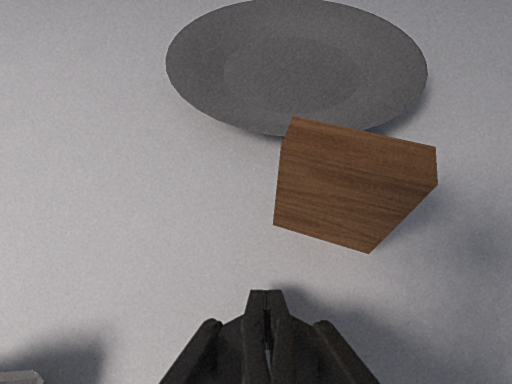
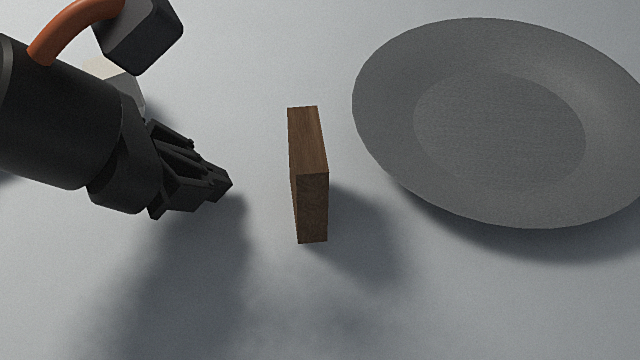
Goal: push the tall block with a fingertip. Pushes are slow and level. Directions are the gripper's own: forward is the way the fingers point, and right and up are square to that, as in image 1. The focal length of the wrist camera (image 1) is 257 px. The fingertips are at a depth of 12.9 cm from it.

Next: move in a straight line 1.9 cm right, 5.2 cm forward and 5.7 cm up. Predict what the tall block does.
It slides, and turns clockwise by about 25° (seen from above).

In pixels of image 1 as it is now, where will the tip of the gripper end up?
[293, 183]

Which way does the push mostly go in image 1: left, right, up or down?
up

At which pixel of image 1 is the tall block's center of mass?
[336, 194]

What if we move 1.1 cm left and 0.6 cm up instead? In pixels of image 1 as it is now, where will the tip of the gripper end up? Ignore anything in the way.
[244, 296]

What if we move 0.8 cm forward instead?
[265, 300]

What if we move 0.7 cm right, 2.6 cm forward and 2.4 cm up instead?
[277, 244]
